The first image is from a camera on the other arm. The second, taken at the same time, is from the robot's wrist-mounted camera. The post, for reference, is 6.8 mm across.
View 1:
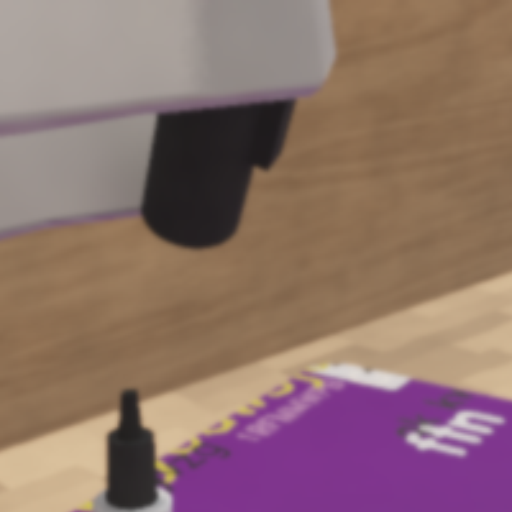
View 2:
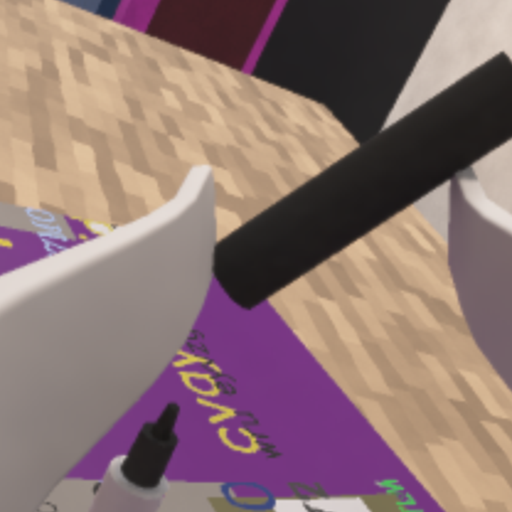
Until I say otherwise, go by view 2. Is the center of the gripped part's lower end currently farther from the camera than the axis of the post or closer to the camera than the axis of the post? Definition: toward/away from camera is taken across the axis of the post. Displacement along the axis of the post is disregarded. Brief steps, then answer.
View 2: leading end at (229, 278), post at (174, 406)
View 1: leading end at (190, 215), post at (129, 391)
Let g be the gap along the axis, d the offset away from view 2's camera, and s the offset to the right in view 2
s ≈ -1.2 mm
In view 2 it looks 21.4 mm out along the axis: 0.86 g + 0.51 d = 21.4
In view 1 it looks 7.4 mm across the axis (right is positive): 0.97 d + 0.23 s = 7.4
Solving: g = 20.2 mm, d = 7.9 mm
So: Farther
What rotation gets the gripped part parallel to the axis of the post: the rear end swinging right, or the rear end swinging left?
Left
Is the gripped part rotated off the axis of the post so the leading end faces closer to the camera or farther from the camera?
Closer
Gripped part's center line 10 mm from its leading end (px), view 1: (205, 142)
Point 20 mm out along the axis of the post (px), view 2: (226, 301)
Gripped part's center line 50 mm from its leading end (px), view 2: (502, 97)
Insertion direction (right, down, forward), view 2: [-0.45, 0.85, 0.26]
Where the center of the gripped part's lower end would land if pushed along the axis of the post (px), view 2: (178, 380)
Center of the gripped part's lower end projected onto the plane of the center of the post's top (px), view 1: (189, 380)
